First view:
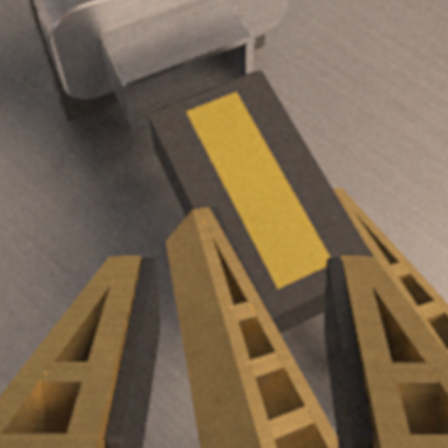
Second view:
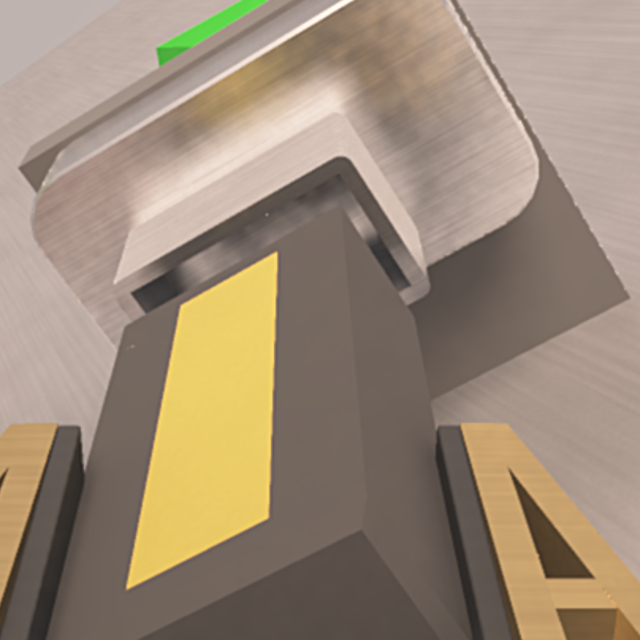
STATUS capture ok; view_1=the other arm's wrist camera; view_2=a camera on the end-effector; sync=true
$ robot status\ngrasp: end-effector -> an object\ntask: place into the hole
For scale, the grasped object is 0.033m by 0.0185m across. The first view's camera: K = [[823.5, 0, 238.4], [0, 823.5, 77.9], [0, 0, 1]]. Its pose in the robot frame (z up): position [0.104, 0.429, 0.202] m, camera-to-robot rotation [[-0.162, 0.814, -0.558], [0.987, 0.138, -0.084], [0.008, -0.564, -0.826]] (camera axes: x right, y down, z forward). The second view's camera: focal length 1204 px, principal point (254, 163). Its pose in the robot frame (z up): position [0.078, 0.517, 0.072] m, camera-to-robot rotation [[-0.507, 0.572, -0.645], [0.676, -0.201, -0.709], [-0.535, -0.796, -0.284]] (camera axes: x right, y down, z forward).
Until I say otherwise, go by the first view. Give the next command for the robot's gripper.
It's lined up and straight, so slide it straight in.
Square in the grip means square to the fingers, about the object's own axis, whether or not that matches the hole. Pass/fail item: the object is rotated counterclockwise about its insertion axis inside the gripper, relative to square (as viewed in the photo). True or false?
True
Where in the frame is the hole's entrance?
(192, 83)
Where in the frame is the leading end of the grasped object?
(204, 106)
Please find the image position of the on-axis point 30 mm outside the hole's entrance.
(238, 170)
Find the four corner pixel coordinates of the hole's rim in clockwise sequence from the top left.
(132, 86), (246, 42), (245, 82), (138, 123)
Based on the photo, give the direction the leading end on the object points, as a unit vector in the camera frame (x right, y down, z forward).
[-0.43, -0.75, 0.51]
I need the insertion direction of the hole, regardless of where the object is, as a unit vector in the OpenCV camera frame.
[-0.43, -0.75, 0.51]
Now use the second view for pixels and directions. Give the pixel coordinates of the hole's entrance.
(270, 289)
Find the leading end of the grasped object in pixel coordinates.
(268, 316)
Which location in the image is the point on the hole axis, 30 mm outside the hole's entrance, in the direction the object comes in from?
(265, 407)
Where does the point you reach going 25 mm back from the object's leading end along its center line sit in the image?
(264, 421)
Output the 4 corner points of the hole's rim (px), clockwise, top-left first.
(129, 292), (339, 173), (411, 285), (206, 396)
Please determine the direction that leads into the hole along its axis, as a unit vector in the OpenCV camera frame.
[0.03, -0.35, 0.93]
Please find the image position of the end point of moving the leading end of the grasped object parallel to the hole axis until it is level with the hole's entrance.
(269, 287)
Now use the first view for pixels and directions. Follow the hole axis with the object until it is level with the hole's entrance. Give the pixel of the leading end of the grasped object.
(192, 83)
